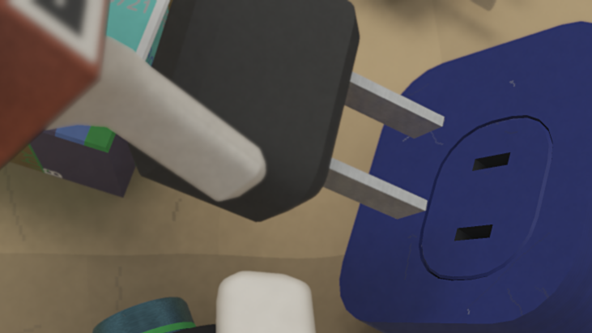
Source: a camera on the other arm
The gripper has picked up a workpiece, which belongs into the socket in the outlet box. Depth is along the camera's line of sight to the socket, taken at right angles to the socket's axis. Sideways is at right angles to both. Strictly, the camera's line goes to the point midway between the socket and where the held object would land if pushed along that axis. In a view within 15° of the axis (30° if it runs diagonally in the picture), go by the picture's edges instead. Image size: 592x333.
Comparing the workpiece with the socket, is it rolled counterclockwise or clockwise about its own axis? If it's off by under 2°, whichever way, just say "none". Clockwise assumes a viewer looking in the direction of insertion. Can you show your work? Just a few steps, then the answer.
Across its tip, its midline runs from (413, 216) to (431, 124)
Matched to the socket, that would run from (412, 216) to (432, 123)
So it's rolled about 1° counterclockwise
Answer: none
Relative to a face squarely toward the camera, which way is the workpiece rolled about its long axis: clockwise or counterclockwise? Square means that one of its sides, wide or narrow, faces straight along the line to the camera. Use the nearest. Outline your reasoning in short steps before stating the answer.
Across its tip, its midline runs from (413, 216) to (431, 124)
Square to the camera, that would run from (399, 214) to (445, 122)
So it's rolled about 28° counterclockwise
Answer: counterclockwise
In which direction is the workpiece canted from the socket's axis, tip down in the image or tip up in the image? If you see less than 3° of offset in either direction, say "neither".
up
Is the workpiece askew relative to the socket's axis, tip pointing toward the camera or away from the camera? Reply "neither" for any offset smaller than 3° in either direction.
toward
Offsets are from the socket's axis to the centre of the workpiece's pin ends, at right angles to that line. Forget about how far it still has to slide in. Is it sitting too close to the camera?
Yes
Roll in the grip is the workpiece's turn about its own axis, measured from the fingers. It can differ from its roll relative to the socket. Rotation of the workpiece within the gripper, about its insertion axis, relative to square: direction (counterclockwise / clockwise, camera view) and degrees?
clockwise, 28°
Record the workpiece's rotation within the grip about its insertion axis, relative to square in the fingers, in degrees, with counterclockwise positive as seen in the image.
-28°
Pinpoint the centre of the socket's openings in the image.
(482, 196)
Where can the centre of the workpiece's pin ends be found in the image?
(422, 169)
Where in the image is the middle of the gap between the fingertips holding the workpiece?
(243, 82)
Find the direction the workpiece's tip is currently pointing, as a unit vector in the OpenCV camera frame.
[0.88, 0.34, 0.34]
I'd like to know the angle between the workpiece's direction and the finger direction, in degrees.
17°
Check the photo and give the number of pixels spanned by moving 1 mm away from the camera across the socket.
4.2
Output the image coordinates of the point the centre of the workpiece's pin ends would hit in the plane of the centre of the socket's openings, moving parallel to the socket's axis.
(509, 228)
